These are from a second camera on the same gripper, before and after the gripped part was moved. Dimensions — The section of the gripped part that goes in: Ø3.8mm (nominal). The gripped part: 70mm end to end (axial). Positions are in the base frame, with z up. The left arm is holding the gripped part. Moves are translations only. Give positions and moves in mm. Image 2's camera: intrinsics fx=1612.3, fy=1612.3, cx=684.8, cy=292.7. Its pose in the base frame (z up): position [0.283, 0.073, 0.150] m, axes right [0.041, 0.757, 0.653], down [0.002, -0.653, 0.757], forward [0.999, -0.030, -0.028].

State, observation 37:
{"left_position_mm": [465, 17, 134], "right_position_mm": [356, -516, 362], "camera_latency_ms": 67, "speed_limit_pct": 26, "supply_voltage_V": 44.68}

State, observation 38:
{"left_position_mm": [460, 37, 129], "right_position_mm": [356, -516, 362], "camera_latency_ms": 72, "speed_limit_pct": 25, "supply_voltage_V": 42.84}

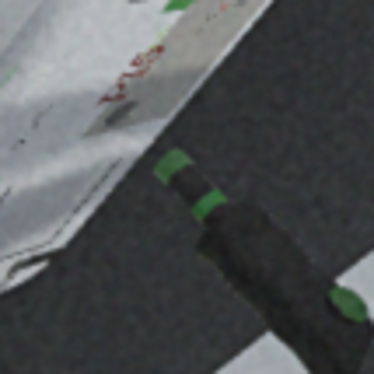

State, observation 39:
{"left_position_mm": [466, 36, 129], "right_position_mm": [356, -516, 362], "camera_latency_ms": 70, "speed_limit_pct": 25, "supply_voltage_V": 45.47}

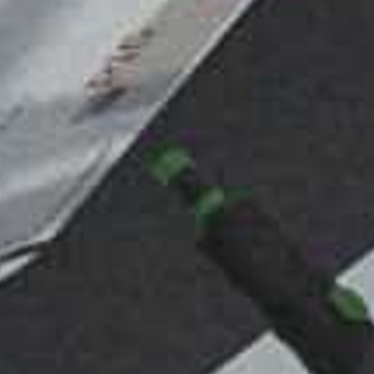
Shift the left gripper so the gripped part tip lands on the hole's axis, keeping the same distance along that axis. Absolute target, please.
[464, 36, 129]
